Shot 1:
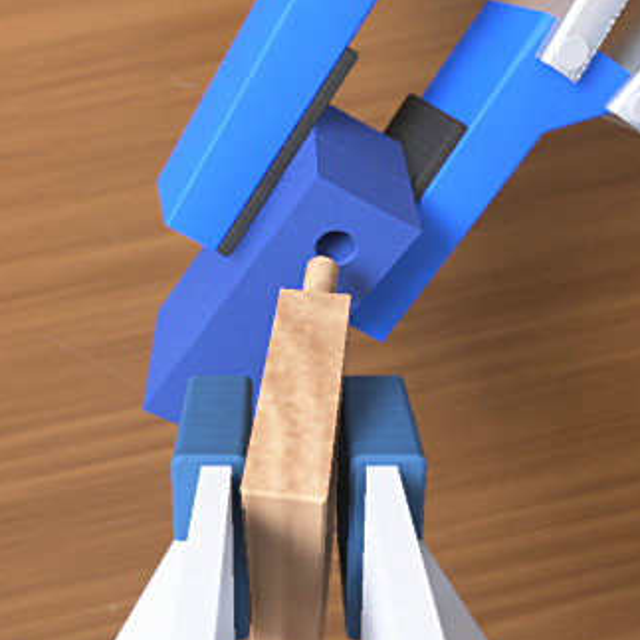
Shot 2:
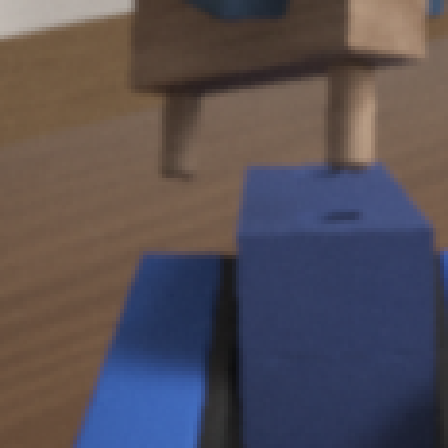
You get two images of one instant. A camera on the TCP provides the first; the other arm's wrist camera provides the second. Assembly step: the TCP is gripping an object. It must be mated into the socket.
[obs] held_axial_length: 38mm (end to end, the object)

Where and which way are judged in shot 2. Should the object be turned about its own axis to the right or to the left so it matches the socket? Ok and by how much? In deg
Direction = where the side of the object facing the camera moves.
32° left
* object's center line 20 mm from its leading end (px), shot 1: (303,466)
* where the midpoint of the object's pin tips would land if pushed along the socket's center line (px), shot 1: (319,338)
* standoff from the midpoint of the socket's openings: 2 mm
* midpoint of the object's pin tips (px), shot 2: (254,174)
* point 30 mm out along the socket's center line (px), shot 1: (272,495)
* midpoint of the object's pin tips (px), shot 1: (320,348)
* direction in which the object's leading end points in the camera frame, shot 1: [0.14, -0.65, 0.75]
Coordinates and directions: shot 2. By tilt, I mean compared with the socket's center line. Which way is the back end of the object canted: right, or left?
It's canted right.
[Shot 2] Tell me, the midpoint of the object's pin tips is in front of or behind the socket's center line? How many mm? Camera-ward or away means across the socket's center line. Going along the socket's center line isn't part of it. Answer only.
2 mm in front
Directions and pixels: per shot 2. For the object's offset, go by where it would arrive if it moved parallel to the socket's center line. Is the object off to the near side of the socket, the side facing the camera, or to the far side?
near
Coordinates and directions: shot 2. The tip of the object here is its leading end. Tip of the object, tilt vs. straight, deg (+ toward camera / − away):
10°
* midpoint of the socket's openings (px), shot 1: (272,327)
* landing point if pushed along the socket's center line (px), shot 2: (254,196)
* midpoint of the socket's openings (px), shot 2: (322,191)
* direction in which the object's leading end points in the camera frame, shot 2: [-0.04, 1.00, -0.02]
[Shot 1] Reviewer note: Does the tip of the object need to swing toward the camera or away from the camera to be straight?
The tip needs to swing 6° away from the camera.
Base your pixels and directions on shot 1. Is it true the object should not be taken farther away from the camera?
Yes
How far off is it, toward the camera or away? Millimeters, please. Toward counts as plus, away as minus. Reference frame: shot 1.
-2 mm
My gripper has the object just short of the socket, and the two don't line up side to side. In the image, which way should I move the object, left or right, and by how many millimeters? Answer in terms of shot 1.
Left, 7 mm
